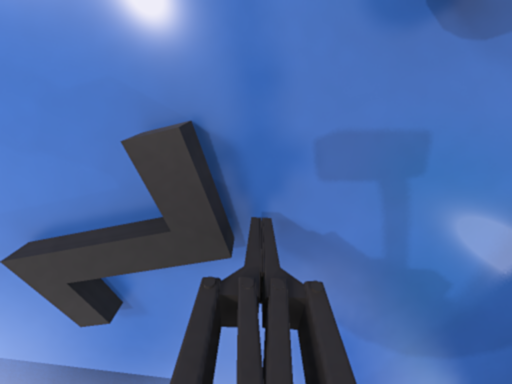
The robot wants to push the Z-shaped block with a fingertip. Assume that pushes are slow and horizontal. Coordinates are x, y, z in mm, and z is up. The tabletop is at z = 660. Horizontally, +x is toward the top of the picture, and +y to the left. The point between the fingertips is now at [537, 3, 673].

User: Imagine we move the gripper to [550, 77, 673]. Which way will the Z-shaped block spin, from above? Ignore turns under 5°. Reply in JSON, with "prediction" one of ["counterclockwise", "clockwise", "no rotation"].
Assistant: {"prediction": "counterclockwise"}

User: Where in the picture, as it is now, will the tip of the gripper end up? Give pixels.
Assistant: [139, 214]

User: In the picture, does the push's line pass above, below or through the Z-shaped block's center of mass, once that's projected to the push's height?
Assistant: Above it
